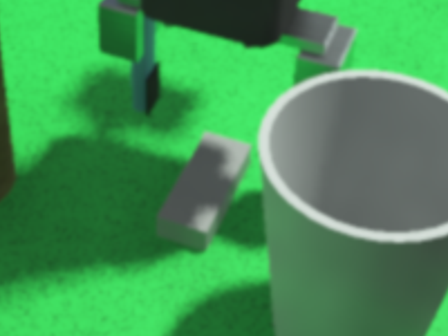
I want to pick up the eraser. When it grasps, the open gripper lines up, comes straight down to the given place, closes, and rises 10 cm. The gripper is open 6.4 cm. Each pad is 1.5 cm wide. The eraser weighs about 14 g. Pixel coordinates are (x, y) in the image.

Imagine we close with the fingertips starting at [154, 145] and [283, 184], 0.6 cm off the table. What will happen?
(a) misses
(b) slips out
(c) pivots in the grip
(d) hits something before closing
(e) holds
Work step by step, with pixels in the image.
Way in: clear.
The fingers overlap it by 0.6 cm from their tips.
Width at the pads: 2.2 cm
Once gripped, the pads press on it head-on.
Weight: about 14 g
Center of mass: [205, 189], 1.7 cm horizontally from the middle of where it's gripped
The pads can hold that.
Answer: e
